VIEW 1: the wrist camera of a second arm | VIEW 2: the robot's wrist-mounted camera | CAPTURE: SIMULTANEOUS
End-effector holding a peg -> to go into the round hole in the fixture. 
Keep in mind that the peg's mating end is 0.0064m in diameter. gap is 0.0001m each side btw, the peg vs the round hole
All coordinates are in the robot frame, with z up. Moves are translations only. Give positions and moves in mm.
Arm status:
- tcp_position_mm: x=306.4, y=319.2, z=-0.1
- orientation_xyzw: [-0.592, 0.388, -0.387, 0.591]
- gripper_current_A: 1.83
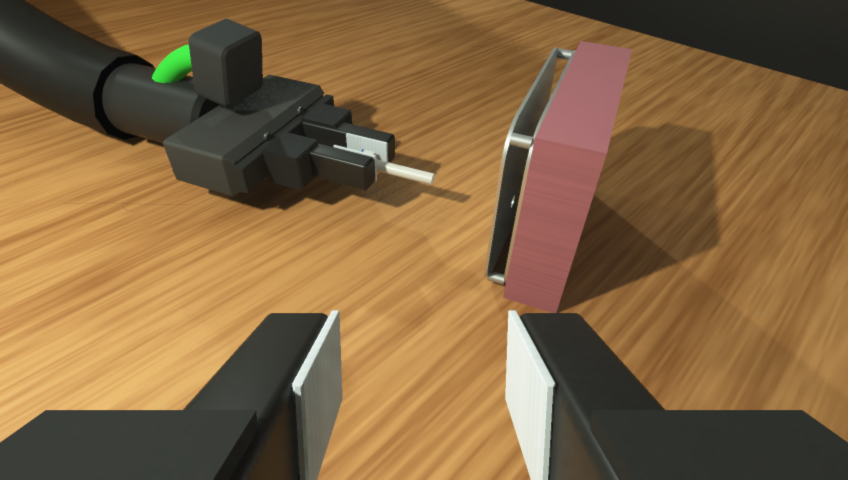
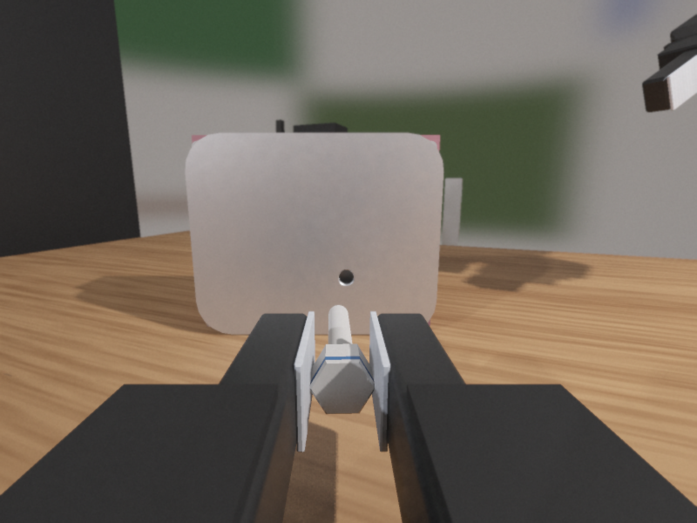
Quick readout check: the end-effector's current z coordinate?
-0.1 mm
